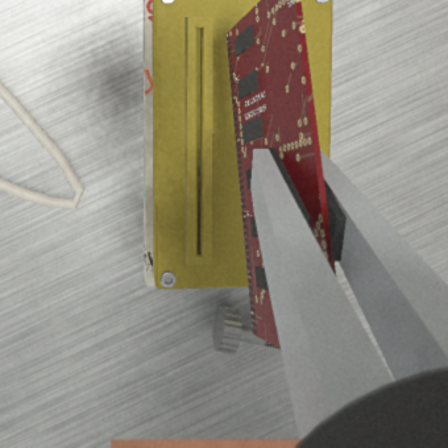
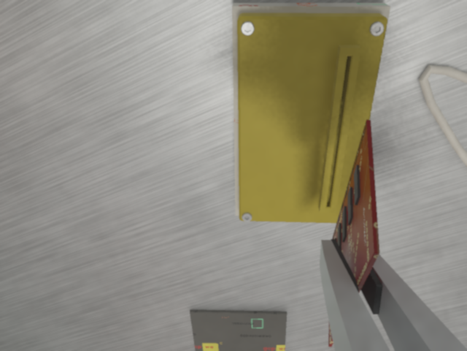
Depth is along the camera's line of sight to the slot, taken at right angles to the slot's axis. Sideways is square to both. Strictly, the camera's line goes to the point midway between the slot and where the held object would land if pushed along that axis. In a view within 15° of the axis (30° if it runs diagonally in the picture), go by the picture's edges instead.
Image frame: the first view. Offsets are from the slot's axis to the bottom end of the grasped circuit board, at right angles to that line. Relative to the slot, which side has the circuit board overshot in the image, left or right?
Right

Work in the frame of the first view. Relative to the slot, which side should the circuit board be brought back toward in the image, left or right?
Left

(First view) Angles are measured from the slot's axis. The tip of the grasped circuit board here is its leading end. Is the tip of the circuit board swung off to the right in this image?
No.

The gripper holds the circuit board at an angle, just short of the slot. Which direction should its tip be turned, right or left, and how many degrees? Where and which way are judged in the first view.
Right, 7 degrees

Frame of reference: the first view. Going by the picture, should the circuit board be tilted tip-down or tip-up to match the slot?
tip-up

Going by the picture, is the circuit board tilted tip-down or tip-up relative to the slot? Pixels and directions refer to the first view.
tip-down

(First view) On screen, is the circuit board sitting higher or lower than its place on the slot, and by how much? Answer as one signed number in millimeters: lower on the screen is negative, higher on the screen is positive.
+1.7 mm

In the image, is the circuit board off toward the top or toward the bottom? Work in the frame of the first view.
Top
